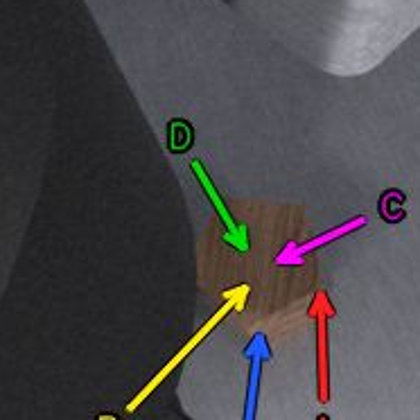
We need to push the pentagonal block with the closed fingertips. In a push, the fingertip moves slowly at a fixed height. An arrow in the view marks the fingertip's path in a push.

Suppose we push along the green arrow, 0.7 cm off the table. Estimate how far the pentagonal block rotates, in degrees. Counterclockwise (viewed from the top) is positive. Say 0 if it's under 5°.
0
